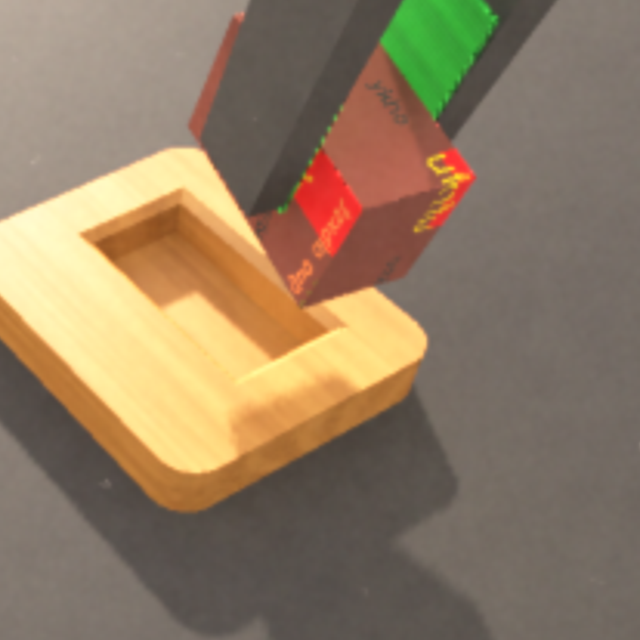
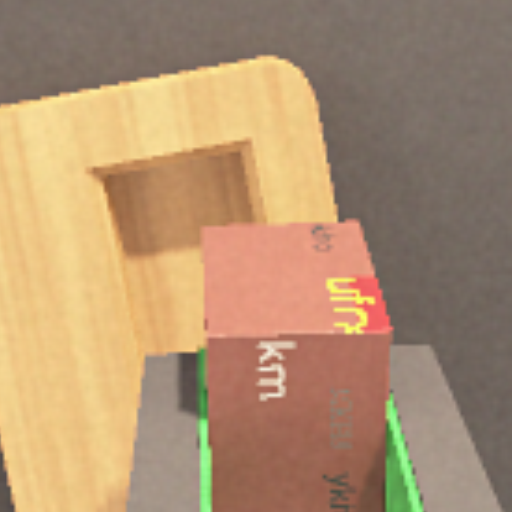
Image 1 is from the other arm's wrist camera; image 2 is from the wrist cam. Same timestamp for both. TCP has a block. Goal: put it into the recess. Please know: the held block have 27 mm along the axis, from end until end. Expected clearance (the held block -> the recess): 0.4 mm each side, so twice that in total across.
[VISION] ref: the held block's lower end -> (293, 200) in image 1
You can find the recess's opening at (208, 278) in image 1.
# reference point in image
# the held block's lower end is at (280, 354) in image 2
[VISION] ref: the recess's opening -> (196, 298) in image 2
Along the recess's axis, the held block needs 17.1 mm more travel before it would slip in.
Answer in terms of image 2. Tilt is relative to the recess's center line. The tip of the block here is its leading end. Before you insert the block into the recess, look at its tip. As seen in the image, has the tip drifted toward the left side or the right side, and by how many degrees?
The left side, 2 degrees

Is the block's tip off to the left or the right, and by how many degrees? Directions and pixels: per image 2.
The left, 2°

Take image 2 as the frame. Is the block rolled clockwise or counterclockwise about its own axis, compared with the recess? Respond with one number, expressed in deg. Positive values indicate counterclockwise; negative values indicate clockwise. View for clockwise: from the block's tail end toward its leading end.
-9

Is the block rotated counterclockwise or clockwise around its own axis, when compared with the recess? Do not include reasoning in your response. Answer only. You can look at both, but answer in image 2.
clockwise
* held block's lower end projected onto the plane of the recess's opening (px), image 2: (275, 315)
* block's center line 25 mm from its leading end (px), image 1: (346, 104)
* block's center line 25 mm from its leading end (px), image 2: (296, 469)

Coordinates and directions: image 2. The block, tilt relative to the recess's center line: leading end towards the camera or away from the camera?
towards

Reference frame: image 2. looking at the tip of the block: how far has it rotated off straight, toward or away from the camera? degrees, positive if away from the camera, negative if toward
-13°
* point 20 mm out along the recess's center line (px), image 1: (226, 195)
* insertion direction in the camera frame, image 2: [0.00, -0.11, 0.99]
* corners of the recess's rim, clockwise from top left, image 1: (91, 236), (182, 195), (333, 324), (238, 373)

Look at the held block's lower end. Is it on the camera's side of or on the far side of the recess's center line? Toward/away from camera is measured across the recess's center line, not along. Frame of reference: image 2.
far side

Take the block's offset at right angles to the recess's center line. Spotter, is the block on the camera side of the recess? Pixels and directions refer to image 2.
No
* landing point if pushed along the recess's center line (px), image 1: (275, 271)

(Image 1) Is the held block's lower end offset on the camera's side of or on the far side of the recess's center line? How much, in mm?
far side, 5.6 mm

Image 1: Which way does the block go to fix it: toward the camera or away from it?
Toward the camera, 5.6 mm.
